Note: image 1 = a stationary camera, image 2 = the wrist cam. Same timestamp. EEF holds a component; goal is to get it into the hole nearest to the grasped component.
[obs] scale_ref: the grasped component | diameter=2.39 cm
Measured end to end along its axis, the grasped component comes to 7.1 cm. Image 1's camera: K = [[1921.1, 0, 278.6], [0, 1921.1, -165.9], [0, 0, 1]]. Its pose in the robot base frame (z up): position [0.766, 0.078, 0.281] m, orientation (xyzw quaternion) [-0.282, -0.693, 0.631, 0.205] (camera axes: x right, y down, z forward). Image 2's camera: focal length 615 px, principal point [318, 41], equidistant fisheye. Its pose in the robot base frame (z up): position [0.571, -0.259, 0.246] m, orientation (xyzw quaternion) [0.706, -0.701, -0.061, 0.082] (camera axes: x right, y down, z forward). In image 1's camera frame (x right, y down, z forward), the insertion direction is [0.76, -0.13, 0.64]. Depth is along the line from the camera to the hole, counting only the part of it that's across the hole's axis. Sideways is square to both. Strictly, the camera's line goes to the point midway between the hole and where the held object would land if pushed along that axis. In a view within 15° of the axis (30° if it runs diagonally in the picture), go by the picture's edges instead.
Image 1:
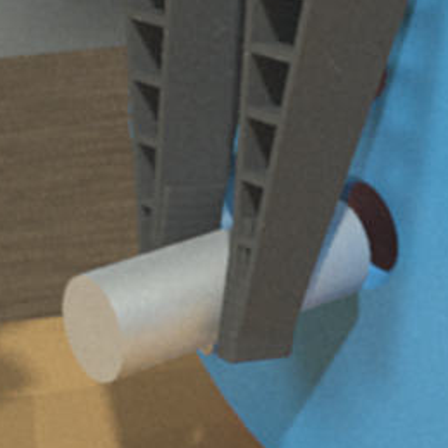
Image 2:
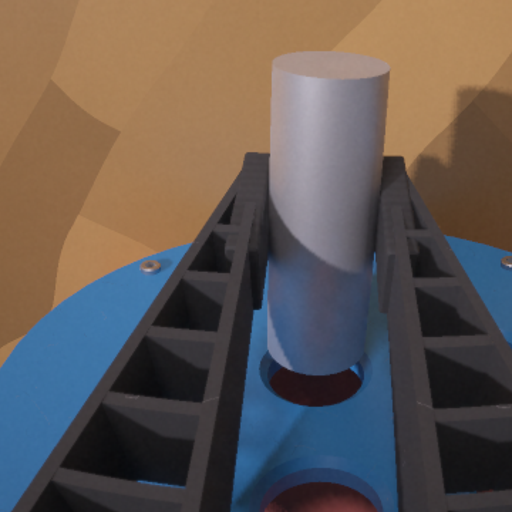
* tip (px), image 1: [337, 244]
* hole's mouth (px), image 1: [358, 231]
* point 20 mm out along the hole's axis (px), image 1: [297, 253]
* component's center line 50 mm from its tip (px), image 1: [169, 302]
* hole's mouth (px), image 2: [315, 368]
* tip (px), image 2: [315, 343]
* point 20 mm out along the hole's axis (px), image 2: [316, 306]
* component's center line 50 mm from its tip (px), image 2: [326, 159]
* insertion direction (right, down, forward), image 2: [-0.01, 0.98, 0.20]
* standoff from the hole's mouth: 7.2 mm
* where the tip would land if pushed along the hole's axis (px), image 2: [315, 364]
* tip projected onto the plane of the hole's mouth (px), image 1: [359, 236]

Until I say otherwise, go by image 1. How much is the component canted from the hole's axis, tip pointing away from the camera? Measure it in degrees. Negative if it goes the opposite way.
-2

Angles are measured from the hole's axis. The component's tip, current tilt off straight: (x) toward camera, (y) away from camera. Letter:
x

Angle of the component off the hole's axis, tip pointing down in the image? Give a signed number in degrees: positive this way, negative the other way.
1

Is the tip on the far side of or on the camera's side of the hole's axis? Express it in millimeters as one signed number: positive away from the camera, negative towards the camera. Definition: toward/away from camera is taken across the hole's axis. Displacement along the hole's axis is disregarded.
0.5

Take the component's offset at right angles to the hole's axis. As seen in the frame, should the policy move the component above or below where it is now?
Above

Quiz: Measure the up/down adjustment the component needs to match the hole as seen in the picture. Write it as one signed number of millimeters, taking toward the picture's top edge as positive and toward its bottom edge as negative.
+1.2 mm
